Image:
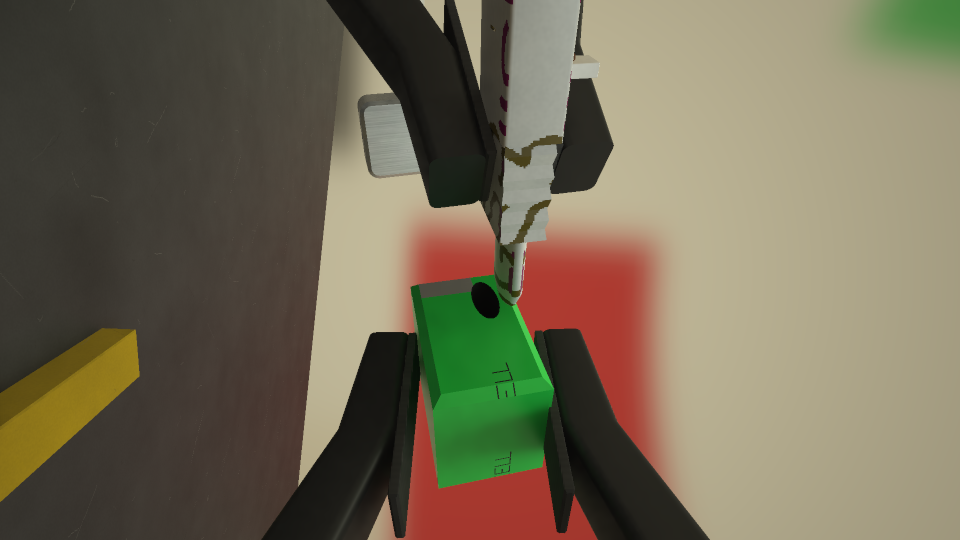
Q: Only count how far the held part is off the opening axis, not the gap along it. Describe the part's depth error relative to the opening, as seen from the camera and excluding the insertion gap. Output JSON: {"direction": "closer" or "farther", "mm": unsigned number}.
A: {"direction": "closer", "mm": 3.4}
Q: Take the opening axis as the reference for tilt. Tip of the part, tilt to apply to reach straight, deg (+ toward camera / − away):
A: 1.7°
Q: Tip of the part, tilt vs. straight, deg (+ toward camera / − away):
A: -1.7°
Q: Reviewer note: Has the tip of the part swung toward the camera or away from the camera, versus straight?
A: The tip has swung 1.7° away from the camera.
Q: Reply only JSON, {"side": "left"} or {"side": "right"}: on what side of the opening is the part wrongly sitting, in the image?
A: {"side": "right"}
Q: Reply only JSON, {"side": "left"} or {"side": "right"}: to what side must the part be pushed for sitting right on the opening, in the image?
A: {"side": "left"}
